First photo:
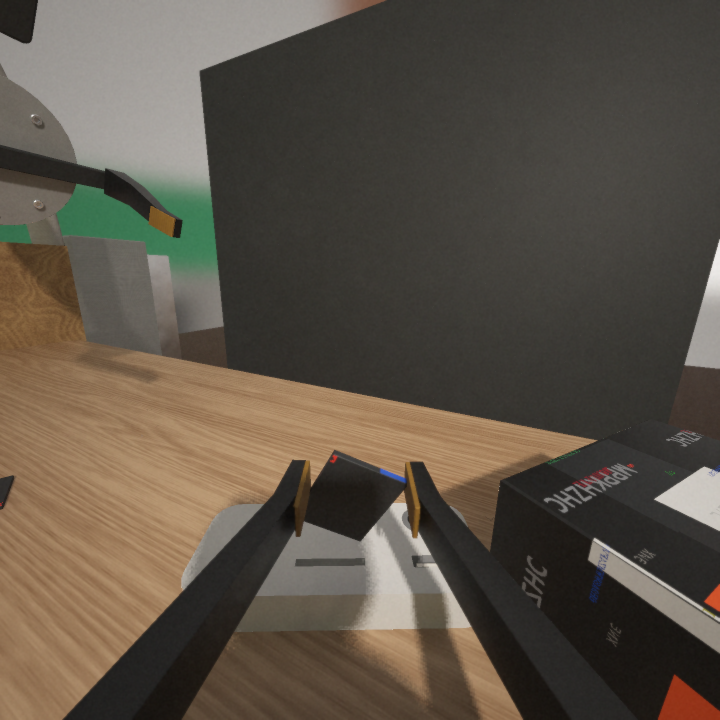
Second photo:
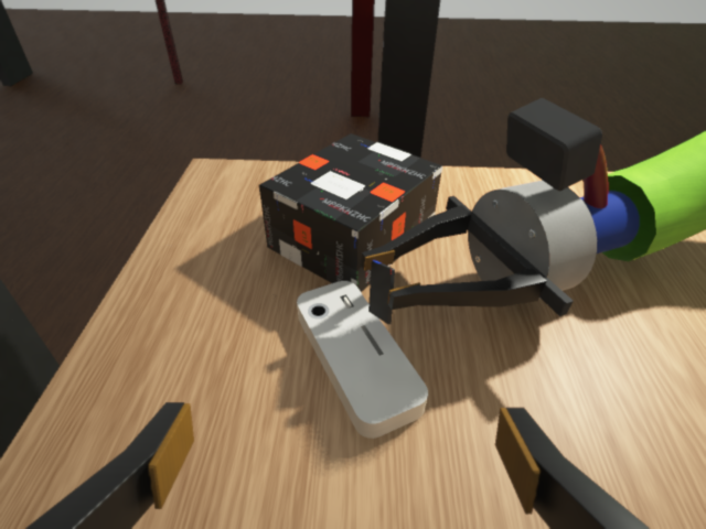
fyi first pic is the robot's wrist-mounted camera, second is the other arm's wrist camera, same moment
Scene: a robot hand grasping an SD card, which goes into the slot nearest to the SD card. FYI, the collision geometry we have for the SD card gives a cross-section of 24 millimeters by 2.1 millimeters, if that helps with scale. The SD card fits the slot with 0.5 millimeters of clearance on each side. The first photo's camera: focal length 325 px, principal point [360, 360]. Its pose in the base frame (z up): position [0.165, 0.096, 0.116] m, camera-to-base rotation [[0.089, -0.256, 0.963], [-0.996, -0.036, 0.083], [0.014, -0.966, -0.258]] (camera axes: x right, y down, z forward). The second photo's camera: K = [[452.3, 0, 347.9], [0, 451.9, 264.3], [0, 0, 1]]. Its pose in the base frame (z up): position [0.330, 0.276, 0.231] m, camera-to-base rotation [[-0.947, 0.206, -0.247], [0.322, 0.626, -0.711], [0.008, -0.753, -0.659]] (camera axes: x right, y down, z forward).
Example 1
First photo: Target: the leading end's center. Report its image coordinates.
[328, 527]

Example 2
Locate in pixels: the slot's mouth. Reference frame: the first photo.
[330, 562]

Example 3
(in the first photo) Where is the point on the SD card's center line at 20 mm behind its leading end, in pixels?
[354, 491]

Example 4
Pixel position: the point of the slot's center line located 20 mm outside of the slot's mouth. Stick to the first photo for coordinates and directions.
[329, 515]

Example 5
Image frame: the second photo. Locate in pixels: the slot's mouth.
[371, 339]

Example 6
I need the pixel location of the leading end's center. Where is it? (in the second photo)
[379, 317]

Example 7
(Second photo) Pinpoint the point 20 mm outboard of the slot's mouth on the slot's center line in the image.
[373, 317]

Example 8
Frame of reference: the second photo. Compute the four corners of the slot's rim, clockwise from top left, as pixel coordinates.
[360, 326], [364, 324], [384, 354], [379, 355]

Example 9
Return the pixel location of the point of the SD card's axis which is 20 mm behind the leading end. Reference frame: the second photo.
[381, 284]

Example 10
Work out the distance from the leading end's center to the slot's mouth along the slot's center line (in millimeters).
18.4

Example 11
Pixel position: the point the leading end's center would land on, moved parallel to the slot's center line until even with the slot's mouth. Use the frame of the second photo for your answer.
[377, 338]

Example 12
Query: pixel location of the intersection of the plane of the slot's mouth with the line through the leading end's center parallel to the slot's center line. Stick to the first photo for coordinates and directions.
[328, 571]

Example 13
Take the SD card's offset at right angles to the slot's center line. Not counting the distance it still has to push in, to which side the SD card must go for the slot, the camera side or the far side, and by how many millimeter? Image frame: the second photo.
To the camera side, 1.6 mm.

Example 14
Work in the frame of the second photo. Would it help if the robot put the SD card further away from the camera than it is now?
No

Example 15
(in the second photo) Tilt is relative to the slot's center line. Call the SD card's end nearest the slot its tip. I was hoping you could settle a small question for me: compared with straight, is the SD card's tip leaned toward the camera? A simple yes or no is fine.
Yes

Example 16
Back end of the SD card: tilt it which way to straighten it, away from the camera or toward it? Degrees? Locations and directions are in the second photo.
Toward the camera, 29°

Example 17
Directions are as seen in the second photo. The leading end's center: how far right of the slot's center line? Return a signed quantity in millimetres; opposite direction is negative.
3.4

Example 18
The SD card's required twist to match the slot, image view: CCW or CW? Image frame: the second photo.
CCW
